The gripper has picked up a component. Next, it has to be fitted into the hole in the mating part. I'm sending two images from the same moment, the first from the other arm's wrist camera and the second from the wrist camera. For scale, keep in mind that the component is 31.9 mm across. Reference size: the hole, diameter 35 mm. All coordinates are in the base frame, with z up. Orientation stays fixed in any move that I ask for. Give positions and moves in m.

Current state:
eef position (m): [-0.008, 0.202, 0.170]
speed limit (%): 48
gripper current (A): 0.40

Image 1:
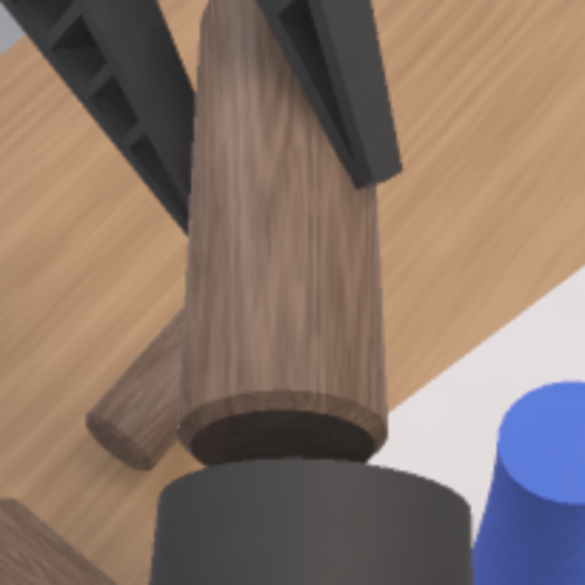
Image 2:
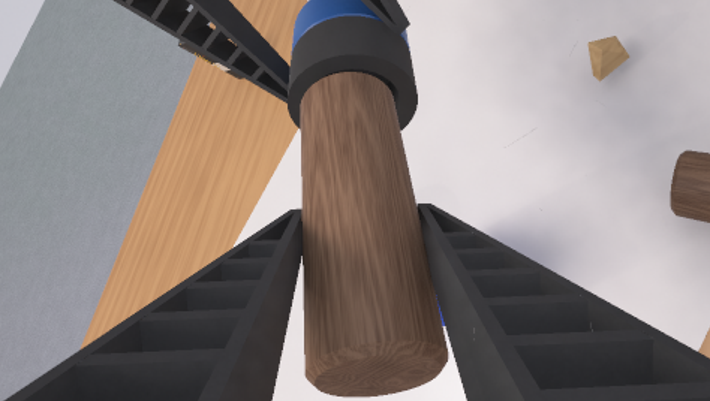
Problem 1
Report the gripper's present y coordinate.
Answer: 0.202
